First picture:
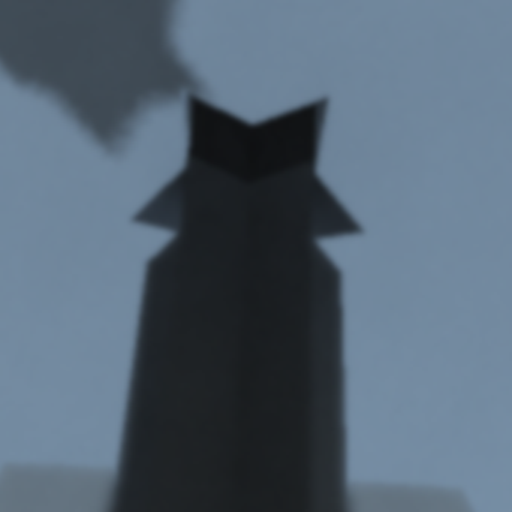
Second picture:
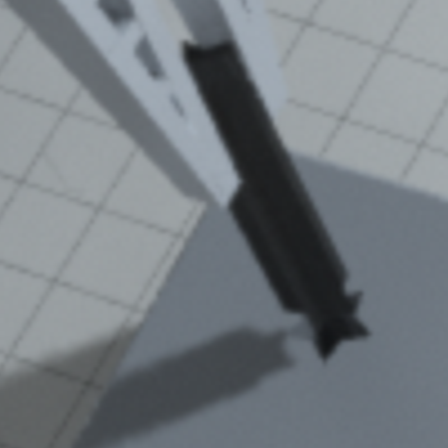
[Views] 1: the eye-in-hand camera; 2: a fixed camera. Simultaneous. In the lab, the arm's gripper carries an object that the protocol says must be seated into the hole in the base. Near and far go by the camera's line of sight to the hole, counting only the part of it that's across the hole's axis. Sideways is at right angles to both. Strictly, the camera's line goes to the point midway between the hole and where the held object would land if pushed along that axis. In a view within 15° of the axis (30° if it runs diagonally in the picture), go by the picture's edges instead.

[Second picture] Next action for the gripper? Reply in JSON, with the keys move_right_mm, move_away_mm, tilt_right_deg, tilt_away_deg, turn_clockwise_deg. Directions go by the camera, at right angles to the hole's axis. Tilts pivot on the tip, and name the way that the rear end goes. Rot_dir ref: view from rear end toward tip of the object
{"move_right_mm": -0.3, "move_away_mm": 0.3, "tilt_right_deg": 0, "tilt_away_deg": 0, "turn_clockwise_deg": 0}
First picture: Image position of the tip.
[245, 237]
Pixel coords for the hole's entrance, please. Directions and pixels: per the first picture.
[249, 189]
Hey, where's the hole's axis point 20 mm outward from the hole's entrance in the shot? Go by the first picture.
[238, 334]
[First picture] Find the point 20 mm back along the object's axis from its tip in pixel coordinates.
[236, 394]
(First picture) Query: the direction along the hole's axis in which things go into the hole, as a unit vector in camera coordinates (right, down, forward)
[0.10, -0.42, 0.90]
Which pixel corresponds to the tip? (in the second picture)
[321, 301]
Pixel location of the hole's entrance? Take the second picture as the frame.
[330, 322]
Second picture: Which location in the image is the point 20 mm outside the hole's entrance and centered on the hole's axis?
[288, 243]
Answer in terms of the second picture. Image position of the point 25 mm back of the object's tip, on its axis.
[267, 197]
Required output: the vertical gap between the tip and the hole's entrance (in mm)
6
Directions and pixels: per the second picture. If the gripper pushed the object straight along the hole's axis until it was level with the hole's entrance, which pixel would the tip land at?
[333, 323]
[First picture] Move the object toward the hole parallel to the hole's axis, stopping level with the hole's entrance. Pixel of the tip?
[248, 198]
